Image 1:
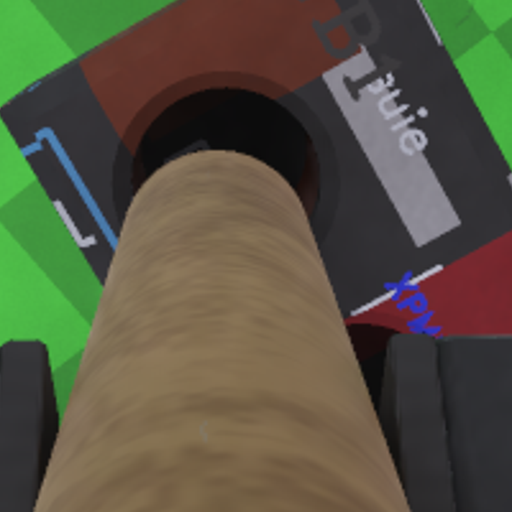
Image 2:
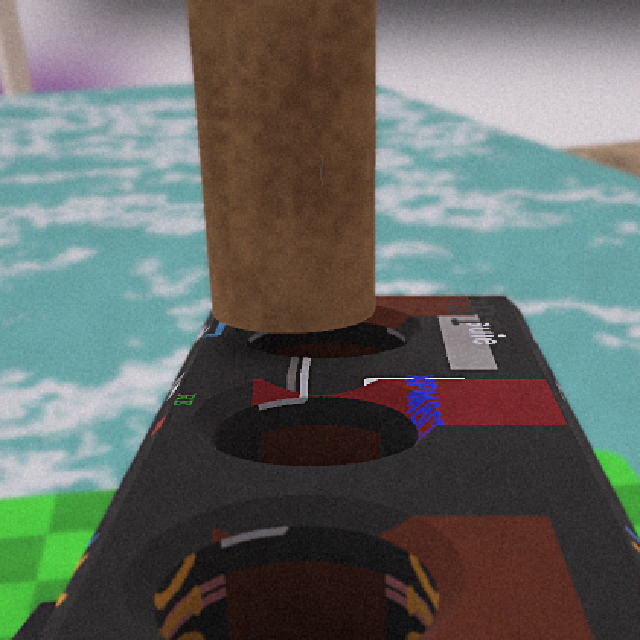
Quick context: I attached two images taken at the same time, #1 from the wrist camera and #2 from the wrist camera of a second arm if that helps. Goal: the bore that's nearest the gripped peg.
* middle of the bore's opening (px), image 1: (226, 185)
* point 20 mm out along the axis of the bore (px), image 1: (228, 228)
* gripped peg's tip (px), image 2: (294, 309)
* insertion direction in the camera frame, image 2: [0.00, 0.87, 0.50]
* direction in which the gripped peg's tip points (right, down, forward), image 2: [0.00, 0.87, 0.50]
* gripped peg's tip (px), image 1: (216, 243)
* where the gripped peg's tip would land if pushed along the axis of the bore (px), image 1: (216, 236)
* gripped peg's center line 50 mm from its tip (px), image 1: (219, 430)
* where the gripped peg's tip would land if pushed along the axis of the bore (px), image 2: (295, 337)
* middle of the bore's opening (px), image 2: (326, 327)

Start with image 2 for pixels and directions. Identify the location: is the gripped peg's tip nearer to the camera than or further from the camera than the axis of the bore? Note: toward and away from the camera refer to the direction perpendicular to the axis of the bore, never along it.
nearer

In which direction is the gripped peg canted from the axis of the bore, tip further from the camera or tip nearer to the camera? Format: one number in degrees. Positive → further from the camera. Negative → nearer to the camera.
0
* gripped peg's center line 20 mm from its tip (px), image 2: (284, 70)
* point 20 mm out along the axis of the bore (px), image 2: (322, 103)
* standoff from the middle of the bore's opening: 2.8 mm

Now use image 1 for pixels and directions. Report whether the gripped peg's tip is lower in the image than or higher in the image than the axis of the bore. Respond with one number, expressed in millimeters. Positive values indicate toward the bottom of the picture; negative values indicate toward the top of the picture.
4.4

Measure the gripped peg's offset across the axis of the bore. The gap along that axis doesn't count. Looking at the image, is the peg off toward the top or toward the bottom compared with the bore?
It's off toward the bottom of the image.
